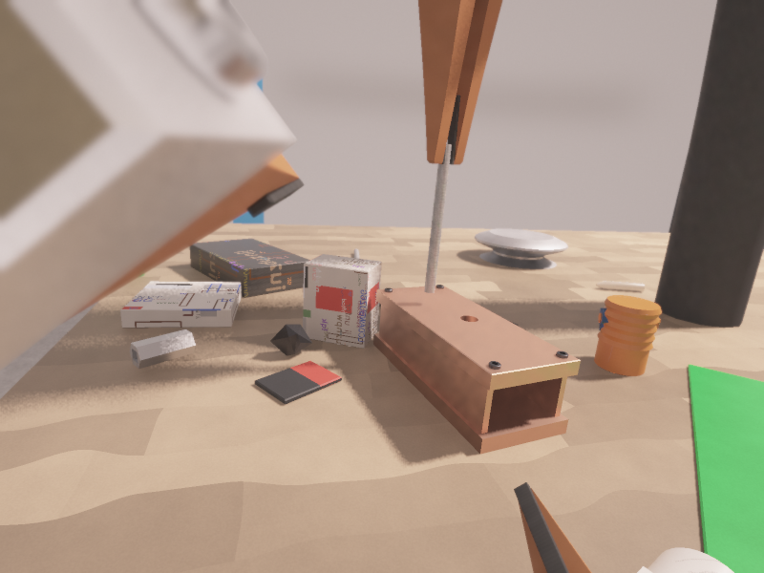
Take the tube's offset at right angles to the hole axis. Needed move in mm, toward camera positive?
17.2 mm

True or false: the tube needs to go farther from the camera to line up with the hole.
False

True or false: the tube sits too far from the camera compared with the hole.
True

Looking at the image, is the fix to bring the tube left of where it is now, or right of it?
The fix is to bring it right.

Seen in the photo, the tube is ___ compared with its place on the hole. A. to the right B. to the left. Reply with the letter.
B
